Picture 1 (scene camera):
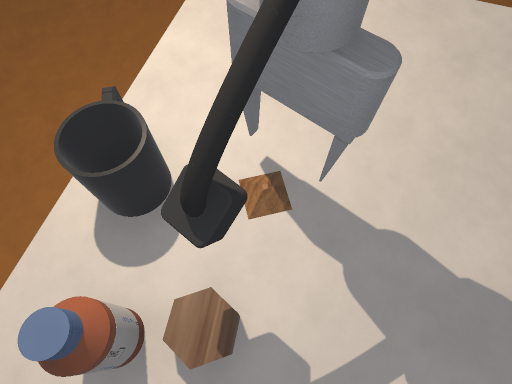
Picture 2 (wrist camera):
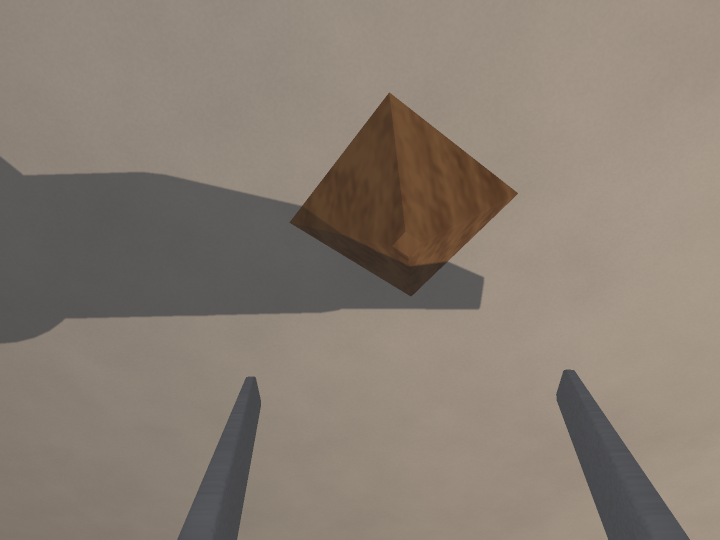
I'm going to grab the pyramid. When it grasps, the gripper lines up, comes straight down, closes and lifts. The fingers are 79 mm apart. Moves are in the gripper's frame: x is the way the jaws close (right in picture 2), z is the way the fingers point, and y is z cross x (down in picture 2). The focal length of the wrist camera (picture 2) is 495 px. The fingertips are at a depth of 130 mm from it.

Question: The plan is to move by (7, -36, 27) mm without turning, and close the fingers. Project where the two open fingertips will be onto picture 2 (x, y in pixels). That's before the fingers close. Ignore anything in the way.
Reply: (282, 219) and (581, 211)

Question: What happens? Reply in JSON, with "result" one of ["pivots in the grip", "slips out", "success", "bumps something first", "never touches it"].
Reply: {"result": "slips out"}

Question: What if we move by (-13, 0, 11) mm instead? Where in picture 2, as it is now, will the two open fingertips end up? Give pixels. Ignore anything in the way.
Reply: (218, 359) and (499, 353)

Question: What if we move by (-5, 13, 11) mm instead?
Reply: (254, 388) and (520, 382)

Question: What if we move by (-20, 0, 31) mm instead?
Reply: (211, 312) and (462, 307)
